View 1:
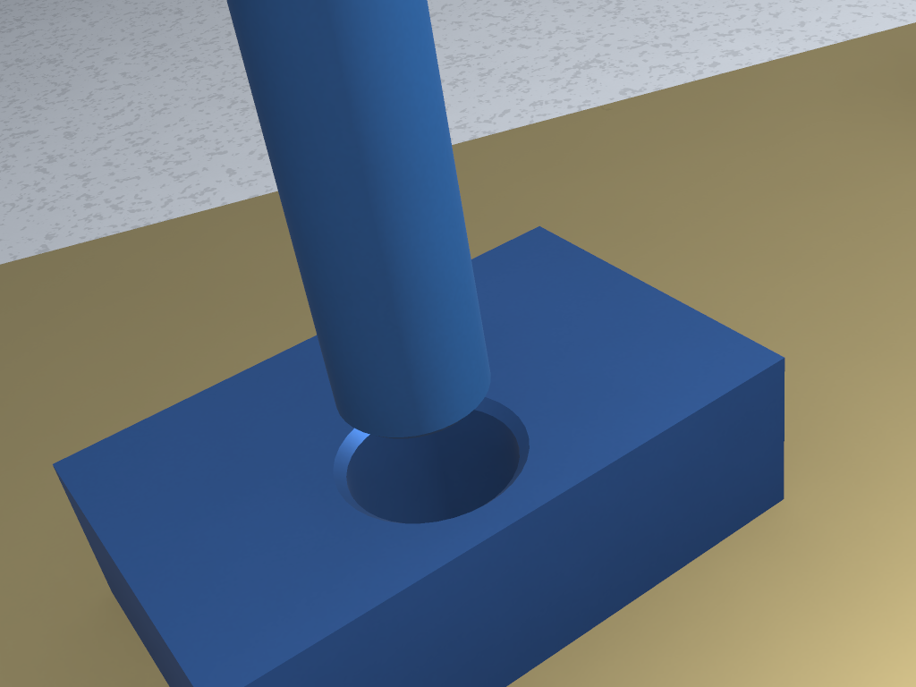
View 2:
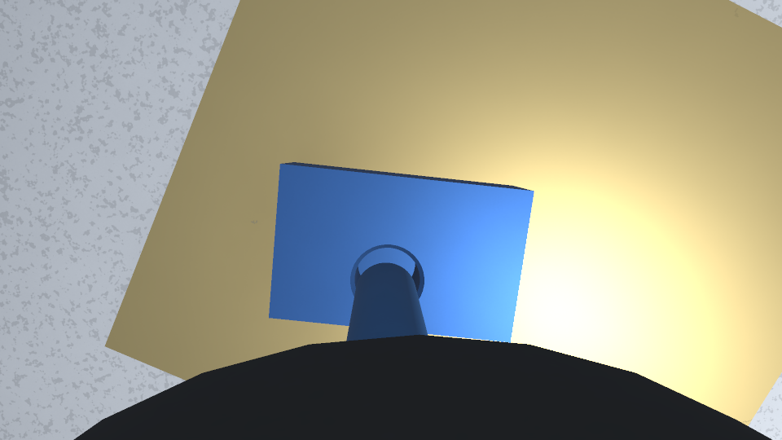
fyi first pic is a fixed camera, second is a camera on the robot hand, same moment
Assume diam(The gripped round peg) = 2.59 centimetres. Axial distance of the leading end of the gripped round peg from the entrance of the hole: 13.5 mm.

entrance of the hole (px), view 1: (430, 453)
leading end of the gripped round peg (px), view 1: (415, 395)
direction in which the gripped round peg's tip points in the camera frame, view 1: [0.15, 0.81, 0.57]
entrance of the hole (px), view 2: (387, 280)
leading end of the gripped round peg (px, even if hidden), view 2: (385, 290)
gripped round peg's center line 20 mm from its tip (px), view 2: (386, 305)
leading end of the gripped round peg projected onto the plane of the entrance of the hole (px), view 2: (385, 281)
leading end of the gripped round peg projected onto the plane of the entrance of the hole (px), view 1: (428, 457)

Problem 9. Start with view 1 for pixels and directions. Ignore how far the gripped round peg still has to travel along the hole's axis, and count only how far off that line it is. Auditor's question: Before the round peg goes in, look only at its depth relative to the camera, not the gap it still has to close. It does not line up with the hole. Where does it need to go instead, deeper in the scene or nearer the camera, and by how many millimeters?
Deeper in the scene, 0.9 mm

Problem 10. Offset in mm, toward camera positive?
0.9 mm

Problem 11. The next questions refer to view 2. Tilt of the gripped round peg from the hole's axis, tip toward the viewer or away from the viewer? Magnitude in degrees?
0 degrees

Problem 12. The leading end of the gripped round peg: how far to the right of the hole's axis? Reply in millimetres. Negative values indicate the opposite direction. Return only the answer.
-0.9

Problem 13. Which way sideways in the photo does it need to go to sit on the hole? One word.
right
